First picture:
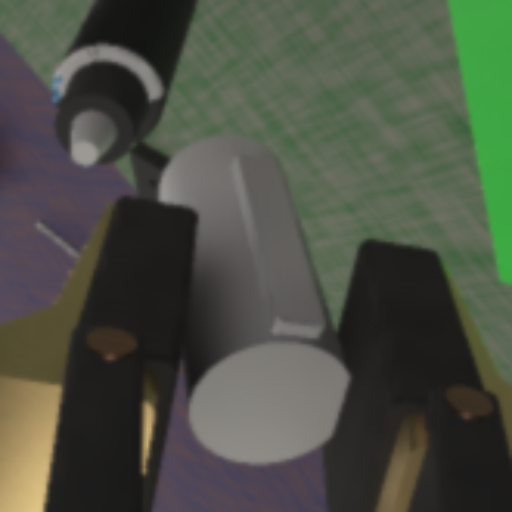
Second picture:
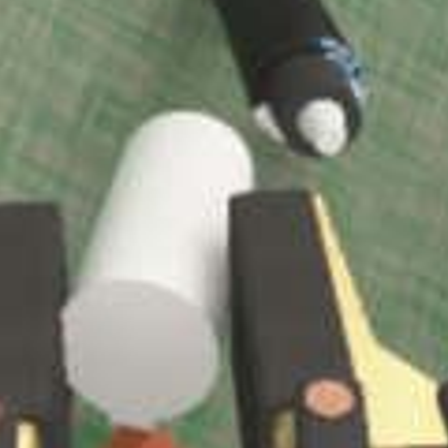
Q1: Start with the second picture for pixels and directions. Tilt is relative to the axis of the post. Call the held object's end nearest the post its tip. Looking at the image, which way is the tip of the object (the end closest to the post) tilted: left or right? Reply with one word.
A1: right
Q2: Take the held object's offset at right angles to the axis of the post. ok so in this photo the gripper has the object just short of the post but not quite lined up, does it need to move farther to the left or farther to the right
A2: farther to the right
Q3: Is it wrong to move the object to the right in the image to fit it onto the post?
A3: No
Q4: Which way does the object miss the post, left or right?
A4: left
